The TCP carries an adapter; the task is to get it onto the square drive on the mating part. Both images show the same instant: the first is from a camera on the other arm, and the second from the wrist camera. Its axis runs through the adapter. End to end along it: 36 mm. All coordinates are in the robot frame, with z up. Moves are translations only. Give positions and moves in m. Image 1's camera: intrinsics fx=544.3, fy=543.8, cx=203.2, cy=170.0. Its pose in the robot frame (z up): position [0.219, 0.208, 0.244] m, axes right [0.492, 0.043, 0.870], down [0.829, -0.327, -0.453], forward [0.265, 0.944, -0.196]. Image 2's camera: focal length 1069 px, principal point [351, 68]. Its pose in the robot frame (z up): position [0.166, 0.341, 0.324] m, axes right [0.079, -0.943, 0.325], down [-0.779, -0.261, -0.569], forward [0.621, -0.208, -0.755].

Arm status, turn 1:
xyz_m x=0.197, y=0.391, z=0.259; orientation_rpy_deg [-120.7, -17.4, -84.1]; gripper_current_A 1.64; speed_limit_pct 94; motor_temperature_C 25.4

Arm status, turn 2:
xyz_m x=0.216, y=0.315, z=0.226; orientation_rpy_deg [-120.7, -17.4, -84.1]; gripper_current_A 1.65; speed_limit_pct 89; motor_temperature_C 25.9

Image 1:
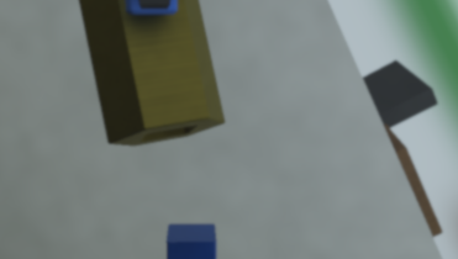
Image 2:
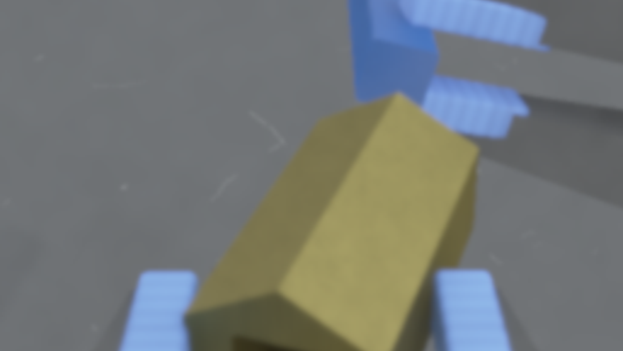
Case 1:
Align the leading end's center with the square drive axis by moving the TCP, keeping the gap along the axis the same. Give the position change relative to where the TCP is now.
x=0.002, y=0.000, z=0.004
